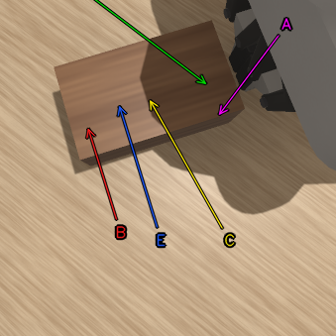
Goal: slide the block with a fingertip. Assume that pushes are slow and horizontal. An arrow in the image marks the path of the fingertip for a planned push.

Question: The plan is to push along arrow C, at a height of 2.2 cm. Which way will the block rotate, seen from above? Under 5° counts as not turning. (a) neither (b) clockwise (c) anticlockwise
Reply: a
